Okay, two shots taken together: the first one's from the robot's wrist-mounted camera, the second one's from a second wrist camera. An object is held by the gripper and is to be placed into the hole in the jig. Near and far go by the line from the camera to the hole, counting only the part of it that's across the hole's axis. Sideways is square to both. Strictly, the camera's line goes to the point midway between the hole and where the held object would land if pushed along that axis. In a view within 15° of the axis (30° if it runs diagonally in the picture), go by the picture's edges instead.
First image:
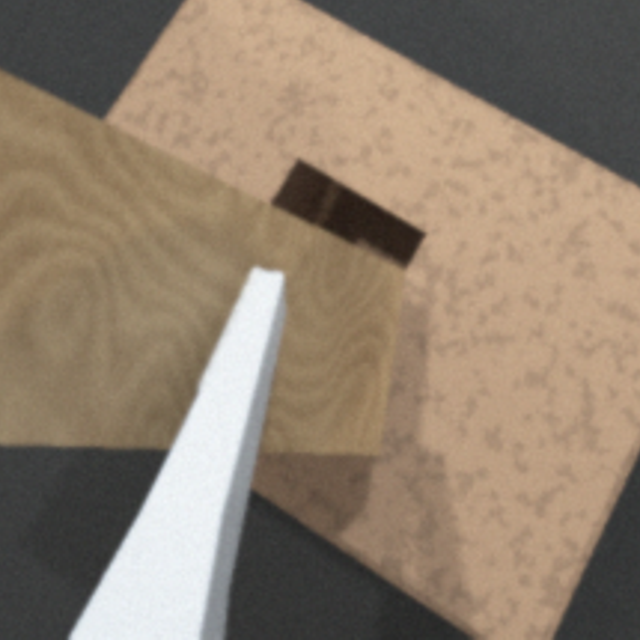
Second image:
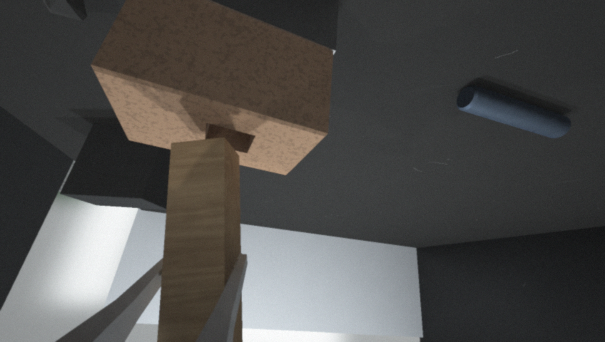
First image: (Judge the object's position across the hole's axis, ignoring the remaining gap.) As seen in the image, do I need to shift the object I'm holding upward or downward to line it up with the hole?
upward

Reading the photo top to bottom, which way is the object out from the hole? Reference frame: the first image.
Toward the bottom

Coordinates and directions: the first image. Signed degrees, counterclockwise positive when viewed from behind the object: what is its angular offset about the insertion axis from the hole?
+24

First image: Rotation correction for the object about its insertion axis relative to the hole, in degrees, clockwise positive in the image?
+24

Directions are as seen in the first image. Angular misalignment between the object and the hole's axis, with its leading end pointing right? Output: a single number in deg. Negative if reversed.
10

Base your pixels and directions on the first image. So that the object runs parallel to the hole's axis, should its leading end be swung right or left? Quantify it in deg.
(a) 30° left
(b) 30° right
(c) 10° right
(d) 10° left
d

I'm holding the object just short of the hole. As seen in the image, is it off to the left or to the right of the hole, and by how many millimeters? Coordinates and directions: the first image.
To the right, 3 mm

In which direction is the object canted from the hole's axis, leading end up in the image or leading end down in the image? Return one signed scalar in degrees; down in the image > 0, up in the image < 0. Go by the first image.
6

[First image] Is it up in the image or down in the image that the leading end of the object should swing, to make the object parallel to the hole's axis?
up
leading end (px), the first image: (314, 352)
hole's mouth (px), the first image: (320, 265)
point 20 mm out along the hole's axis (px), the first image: (287, 258)
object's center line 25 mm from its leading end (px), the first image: (232, 333)
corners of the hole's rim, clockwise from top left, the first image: (298, 157), (427, 233), (344, 381), (212, 297)
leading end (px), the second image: (208, 149)
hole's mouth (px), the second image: (228, 139)
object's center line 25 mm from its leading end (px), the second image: (207, 202)
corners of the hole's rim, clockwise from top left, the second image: (206, 122), (255, 135), (247, 153), (204, 143)
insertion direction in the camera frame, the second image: [0.09, -0.91, 0.40]
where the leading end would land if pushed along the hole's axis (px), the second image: (214, 127)
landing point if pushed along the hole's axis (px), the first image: (332, 350)
